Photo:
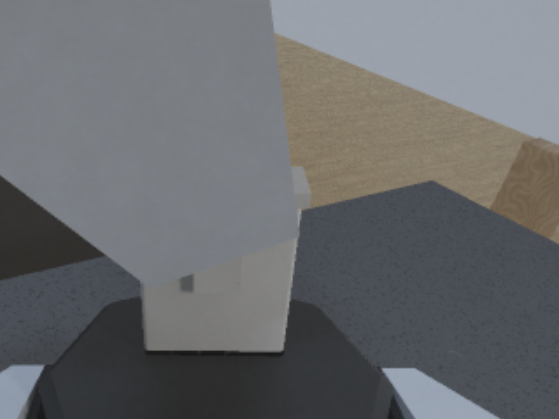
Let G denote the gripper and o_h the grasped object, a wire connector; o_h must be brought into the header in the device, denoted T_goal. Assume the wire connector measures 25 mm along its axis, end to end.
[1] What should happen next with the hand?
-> It's lined up and straight, so slide it straight in.
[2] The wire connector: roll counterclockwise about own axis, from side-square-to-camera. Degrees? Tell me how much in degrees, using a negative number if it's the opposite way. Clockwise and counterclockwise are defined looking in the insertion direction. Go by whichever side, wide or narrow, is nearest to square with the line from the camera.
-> +2
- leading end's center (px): [213, 336]
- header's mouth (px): [213, 339]
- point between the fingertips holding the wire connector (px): [222, 221]
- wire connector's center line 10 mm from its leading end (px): [215, 281]
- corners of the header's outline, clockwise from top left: [147, 324], [279, 325], [284, 356], [143, 355]
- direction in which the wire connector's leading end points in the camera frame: [0.00, 0.80, 0.60]
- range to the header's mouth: 8.8 cm
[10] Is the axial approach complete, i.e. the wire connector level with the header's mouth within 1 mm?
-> yes
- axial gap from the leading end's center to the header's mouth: 1 mm
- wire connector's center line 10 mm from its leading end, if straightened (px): [215, 280]
